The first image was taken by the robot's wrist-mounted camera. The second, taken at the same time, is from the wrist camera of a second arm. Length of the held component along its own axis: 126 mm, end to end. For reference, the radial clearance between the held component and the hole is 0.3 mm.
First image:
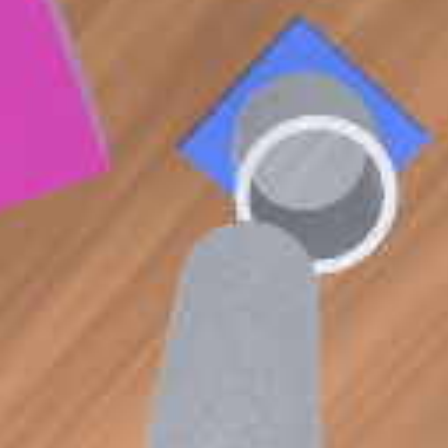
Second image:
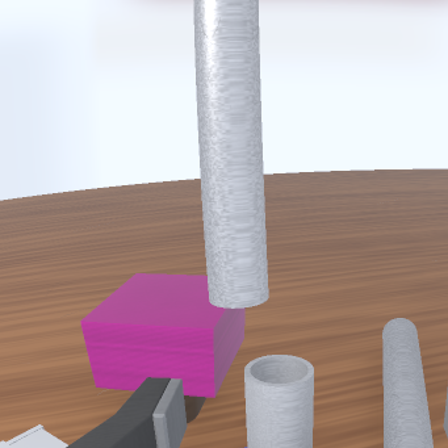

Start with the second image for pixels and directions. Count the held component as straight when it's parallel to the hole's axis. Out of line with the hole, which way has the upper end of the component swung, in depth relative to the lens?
Away from the lens
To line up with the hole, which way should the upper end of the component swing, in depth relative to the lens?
Toward the lens
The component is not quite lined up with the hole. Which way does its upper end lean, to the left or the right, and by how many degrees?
To the left, 2°
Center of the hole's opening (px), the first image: (316, 195)
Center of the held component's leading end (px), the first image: (248, 288)
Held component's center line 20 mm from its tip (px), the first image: (243, 343)
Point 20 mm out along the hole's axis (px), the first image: (326, 239)
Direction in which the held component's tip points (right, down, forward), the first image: [0.05, -0.34, 0.94]
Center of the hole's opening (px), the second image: (279, 369)
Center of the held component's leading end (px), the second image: (239, 298)
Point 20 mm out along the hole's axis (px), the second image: (278, 292)
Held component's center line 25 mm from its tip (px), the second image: (232, 190)
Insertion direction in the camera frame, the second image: [-0.02, 0.92, 0.40]
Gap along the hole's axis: 19.0 mm
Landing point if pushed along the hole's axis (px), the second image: (241, 371)
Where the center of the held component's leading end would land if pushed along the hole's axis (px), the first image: (244, 243)
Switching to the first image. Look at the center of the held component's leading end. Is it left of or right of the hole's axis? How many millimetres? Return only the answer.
Left, 7.6 mm
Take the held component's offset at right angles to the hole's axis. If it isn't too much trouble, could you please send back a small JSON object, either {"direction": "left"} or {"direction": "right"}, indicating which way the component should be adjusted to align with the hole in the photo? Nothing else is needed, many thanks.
{"direction": "right"}
